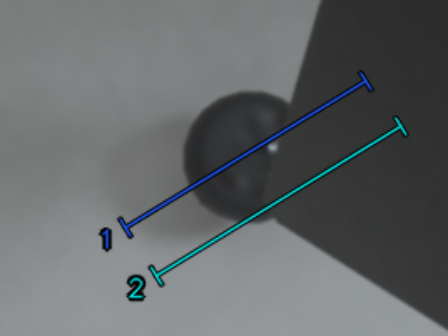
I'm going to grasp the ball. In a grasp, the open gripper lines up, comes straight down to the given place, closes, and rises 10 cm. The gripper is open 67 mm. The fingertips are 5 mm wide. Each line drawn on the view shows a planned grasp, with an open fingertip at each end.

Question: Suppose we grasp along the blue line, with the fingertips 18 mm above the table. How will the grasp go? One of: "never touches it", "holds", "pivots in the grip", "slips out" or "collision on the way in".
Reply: holds
